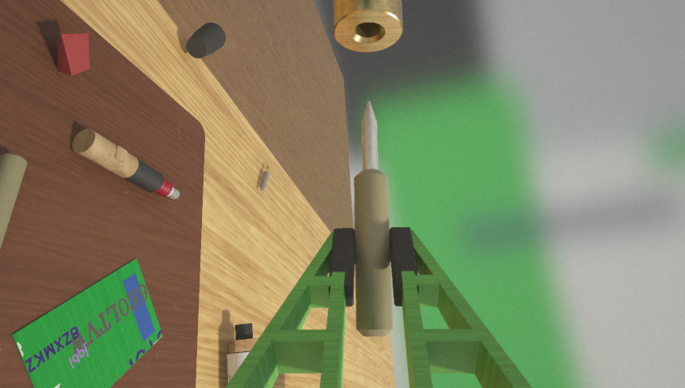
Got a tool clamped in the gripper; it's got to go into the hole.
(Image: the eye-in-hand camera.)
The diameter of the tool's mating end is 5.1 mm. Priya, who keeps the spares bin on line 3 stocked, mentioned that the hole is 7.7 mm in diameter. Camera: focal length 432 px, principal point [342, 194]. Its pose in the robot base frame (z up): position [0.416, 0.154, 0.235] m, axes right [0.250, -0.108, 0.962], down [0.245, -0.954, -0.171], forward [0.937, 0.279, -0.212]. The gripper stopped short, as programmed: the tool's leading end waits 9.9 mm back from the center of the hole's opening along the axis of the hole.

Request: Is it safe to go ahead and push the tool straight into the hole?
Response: No. Move the tool 23.6 mm nearer to the camera. Then guide it straight in.

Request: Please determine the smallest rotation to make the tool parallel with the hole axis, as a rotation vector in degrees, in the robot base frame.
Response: [0, 0, 0]

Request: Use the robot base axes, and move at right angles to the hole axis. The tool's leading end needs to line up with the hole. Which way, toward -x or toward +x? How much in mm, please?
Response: -x, 23.1 mm

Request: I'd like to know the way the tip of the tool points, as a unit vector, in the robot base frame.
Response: [0.01, 0.99, 0.10]

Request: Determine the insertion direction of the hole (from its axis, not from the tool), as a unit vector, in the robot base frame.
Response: [0.00, 0.99, 0.10]

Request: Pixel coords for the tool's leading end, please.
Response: [368, 101]

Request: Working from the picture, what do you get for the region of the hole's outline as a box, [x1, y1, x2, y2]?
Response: [354, 24, 381, 41]

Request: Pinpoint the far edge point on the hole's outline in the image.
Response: [368, 40]

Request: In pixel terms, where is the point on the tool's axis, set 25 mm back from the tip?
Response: [370, 172]

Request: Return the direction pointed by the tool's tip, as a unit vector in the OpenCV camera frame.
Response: [-0.01, -0.96, 0.26]

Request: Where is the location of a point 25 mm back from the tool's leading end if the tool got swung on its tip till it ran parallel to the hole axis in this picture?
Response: [370, 172]

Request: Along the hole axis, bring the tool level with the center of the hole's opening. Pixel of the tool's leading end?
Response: [368, 75]
